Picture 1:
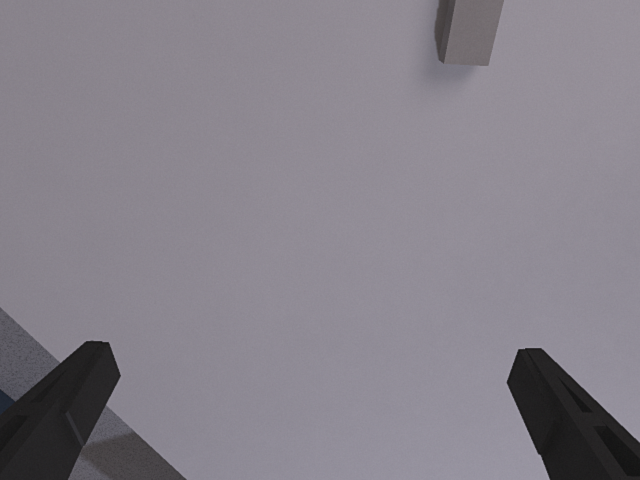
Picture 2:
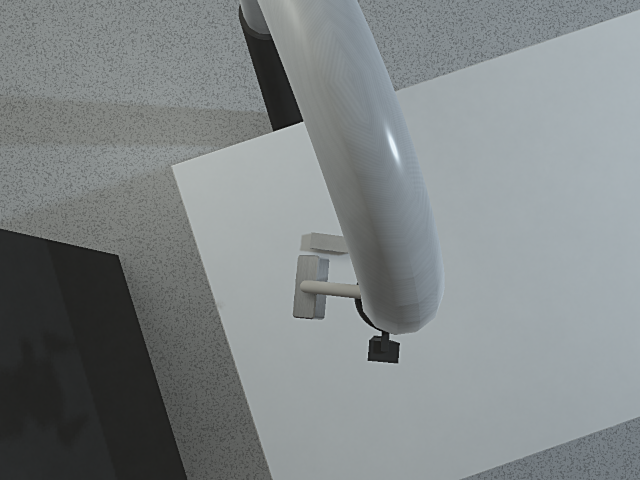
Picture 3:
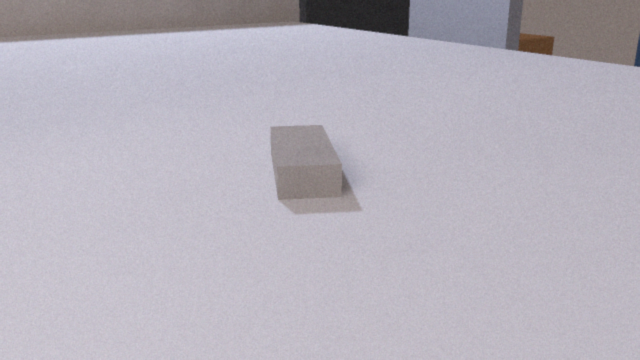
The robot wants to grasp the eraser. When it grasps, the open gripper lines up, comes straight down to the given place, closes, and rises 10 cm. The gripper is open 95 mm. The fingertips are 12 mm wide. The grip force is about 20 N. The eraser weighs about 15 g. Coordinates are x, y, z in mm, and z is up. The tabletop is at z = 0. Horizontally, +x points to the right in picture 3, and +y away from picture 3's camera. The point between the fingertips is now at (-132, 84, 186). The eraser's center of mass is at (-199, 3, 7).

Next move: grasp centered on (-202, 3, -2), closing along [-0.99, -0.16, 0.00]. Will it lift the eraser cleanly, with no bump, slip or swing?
No
